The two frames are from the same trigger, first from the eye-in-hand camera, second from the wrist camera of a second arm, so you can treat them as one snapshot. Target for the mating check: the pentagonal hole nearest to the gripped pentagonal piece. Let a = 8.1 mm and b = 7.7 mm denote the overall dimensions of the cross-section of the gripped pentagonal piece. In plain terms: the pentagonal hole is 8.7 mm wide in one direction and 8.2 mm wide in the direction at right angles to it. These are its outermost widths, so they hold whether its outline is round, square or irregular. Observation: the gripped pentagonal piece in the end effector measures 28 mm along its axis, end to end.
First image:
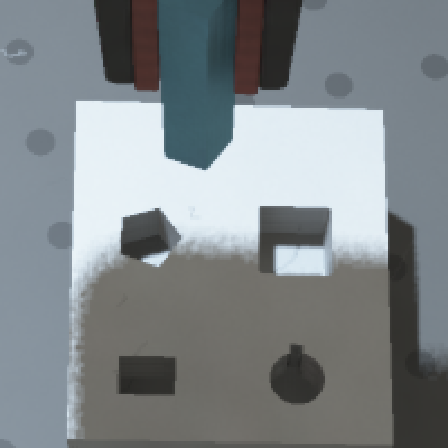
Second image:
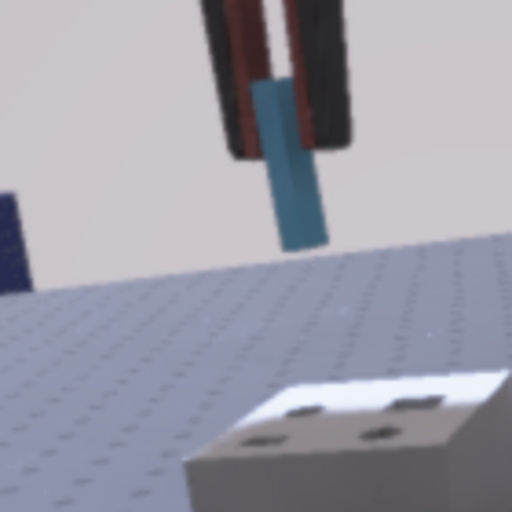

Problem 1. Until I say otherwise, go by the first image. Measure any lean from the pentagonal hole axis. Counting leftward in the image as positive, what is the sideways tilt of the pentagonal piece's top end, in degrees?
2°
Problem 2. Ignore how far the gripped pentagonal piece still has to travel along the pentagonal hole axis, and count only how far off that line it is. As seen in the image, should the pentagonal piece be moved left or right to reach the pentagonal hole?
Left
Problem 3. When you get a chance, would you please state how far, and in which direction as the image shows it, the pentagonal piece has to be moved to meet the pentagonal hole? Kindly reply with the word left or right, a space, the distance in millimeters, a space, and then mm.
left 5.3 mm
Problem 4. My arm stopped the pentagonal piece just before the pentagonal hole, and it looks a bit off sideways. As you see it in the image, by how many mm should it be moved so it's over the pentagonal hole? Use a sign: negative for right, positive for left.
+5.3 mm
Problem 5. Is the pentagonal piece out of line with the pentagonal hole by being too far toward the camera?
Yes
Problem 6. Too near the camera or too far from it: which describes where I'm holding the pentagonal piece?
Too near the camera.
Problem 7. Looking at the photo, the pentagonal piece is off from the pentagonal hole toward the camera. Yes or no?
Yes
